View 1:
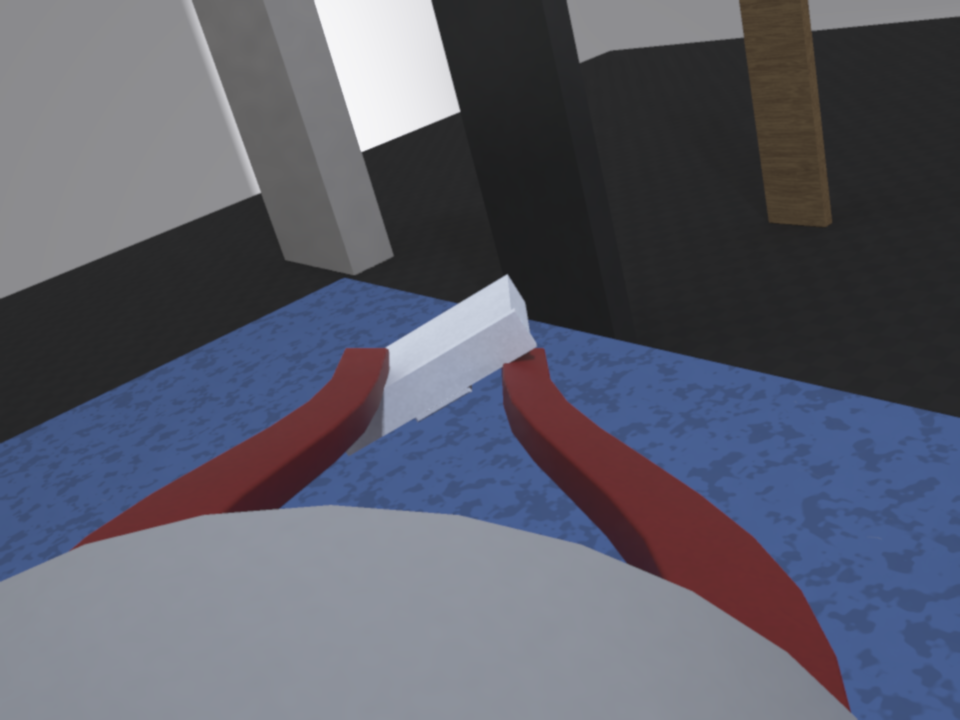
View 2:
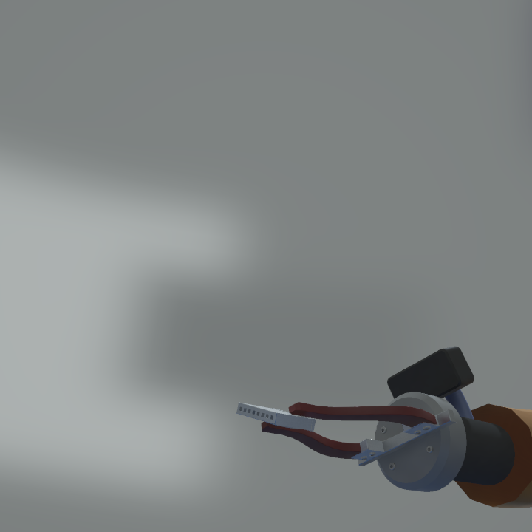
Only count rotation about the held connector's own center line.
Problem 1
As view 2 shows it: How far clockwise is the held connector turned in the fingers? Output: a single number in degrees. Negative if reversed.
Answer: 32
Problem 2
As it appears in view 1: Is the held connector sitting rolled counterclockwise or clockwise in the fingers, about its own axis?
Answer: counterclockwise
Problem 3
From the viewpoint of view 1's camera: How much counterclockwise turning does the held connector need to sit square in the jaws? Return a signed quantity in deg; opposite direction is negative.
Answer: -32
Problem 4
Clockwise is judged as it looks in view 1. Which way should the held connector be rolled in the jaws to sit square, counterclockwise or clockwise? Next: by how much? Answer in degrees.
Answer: clockwise, 32 degrees
